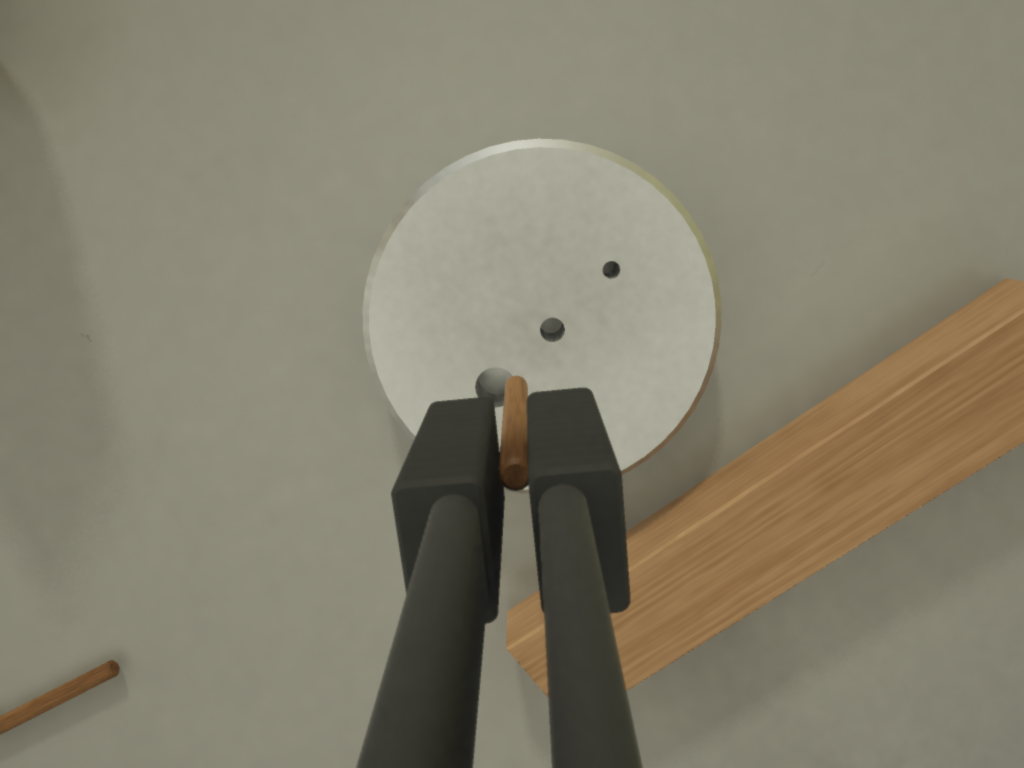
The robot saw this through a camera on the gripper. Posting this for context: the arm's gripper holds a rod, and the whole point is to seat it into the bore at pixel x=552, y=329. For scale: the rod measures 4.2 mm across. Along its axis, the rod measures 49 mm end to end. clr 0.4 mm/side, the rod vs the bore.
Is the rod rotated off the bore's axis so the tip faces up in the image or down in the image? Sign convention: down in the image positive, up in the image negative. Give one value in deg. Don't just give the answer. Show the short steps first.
Tip at [516, 386]
30 mm back along its center line: [515, 431]
If it were straight, that would be at [514, 437]
The difference has a component of 5.6 px up in the image
At about 6.6 px/mm, that's 5.6 / 6.6 = 0.8 mm
Its rear end leans asin(0.8 / 30) = 2° that way, so its tip points down in the image
=> +2

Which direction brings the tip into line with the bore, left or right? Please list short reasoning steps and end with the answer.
Tip at [516, 386], bore at [552, 329]
Gap along the axis ≈ 14.2 mm
Pushed straight in, it lands at [516, 368]
Its miss has a component of 35.2 px left
Scale that way ≈ 4.98 px/mm
Offset = 35.2 / 4.98 = 7.1 mm
=> Right

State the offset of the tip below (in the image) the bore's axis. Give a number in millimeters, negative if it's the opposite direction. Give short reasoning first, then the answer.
Tip at [516, 386], bore at [552, 329]
Gap along the axis ≈ 14.2 mm
Pushed straight in, it lands at [516, 368]
Its miss has a component of 38.8 px down in the image
Scale that way ≈ 4.88 px/mm
Offset = 38.8 / 4.88 = 8.0 mm
=> +8.0

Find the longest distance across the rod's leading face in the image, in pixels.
16 px

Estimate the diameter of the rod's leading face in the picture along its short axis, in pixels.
16 px

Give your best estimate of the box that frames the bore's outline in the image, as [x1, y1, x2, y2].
[540, 317, 564, 342]

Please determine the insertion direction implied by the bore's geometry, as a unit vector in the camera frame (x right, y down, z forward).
[0.01, -0.25, 0.97]

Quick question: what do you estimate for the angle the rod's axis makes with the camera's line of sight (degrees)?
13°

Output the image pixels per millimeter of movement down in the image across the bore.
4.9

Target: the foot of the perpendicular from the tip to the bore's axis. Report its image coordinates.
[555, 343]
